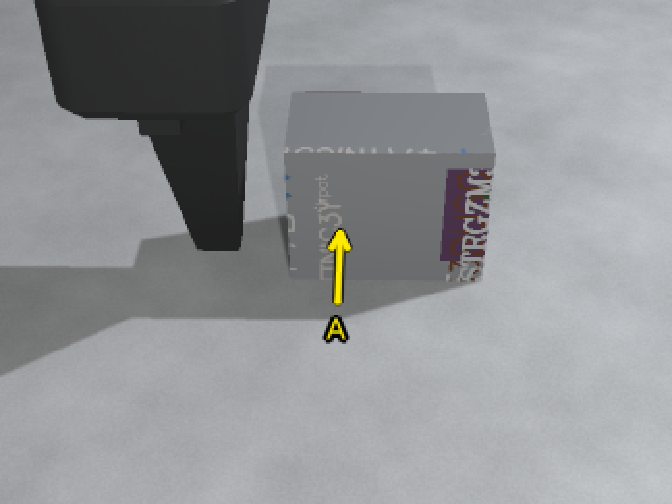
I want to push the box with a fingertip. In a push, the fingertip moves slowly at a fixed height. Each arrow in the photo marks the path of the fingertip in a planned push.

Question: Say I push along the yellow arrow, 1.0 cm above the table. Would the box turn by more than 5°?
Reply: Yes.
